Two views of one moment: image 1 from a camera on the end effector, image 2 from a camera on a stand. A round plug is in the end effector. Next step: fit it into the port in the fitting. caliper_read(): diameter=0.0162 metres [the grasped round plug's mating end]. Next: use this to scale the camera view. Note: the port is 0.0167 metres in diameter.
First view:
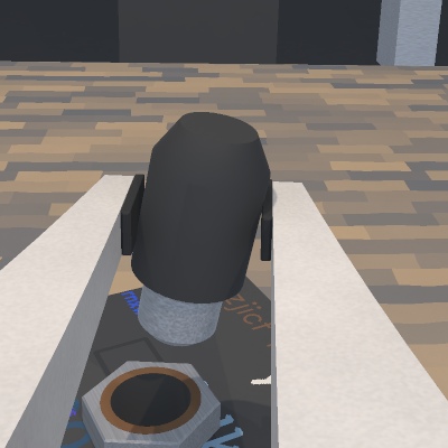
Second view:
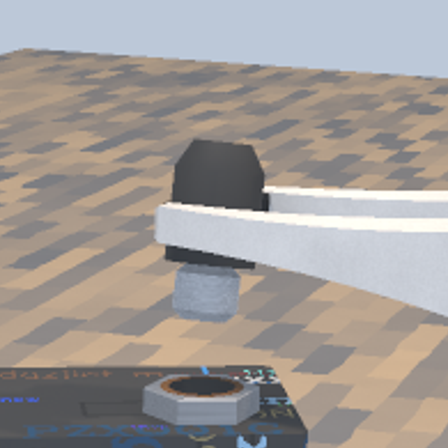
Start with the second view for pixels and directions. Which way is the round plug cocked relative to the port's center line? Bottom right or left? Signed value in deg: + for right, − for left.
-5
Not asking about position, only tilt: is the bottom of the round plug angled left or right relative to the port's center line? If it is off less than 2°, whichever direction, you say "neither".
Left
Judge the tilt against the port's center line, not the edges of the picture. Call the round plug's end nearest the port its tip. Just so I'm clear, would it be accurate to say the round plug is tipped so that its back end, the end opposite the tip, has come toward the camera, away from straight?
No
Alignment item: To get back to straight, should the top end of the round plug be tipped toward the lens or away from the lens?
The top end should be tipped 9° toward the lens.
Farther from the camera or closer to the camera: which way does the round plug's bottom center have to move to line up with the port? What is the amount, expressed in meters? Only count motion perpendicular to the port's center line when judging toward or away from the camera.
Closer, 0.005 m
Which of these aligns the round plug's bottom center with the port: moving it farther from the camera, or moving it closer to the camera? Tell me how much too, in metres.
Closer, 0.005 m
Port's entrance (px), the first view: (151, 398)
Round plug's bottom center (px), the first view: (175, 328)
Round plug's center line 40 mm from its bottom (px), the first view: (214, 150)
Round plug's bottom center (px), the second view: (203, 320)
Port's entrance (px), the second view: (202, 386)
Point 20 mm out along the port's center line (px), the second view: (204, 307)
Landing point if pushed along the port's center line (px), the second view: (201, 381)
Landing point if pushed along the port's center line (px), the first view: (175, 392)
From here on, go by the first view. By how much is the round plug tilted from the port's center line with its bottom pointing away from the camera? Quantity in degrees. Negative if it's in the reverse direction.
+2
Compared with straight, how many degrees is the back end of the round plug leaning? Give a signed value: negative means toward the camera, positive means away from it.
-2°
